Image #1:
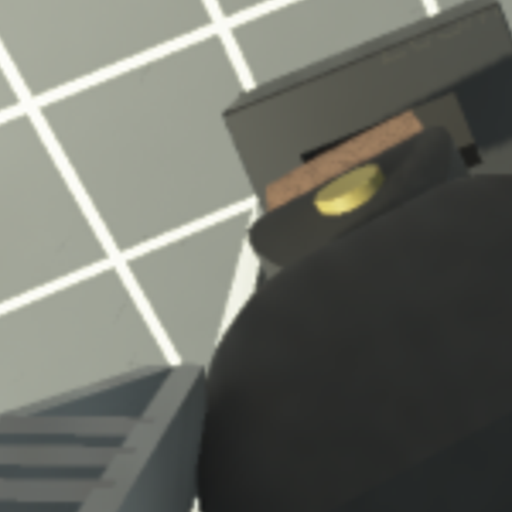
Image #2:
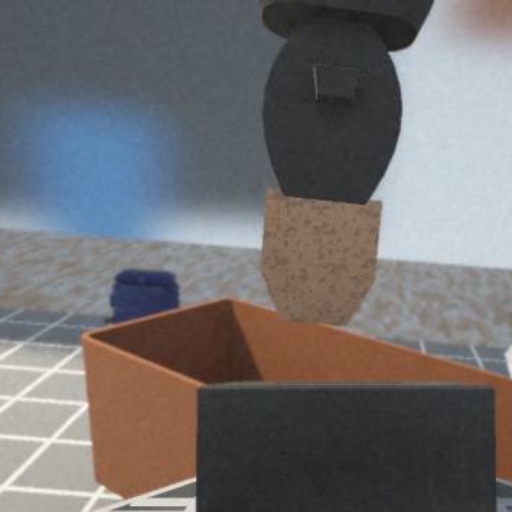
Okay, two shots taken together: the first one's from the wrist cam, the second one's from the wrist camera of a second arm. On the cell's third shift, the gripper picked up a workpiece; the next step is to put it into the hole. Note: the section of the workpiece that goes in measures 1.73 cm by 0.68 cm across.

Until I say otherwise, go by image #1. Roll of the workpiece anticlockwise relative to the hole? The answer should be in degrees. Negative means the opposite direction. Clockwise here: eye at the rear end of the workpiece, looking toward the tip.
5

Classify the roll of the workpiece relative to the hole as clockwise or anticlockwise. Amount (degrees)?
5° anticlockwise

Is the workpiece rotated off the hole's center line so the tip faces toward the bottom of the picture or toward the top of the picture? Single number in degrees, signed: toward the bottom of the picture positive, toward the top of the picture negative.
-3

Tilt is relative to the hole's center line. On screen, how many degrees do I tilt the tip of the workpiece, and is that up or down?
3°, down

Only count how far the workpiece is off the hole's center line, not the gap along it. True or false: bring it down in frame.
True

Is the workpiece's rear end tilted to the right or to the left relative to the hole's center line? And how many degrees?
7° right

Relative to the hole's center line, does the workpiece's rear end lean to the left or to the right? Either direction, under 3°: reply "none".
Right

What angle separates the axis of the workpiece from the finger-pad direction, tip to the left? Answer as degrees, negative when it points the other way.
9

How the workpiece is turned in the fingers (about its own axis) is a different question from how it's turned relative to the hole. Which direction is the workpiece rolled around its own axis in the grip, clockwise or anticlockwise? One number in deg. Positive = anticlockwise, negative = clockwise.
27
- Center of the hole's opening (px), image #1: x=391, y=158
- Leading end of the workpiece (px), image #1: x=347, y=161
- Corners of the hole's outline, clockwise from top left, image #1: x=299, y=154, x=453, y=92, x=482, y=163, x=329, y=225
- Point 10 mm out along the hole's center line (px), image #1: x=391, y=173
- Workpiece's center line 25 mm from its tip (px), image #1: x=370, y=220
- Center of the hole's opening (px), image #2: x=338, y=382
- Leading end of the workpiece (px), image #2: x=313, y=323
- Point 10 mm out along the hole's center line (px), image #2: x=338, y=316
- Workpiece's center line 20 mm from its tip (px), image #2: x=324, y=194
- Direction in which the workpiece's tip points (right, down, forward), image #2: [-0.09, 0.99, 0.05]
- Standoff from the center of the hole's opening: 0.0093 m
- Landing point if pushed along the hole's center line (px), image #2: x=312, y=382
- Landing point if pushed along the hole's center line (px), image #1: x=350, y=148

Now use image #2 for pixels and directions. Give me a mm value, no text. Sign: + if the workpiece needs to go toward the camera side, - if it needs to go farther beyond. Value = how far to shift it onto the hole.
3.2

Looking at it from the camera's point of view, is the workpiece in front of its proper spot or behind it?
behind
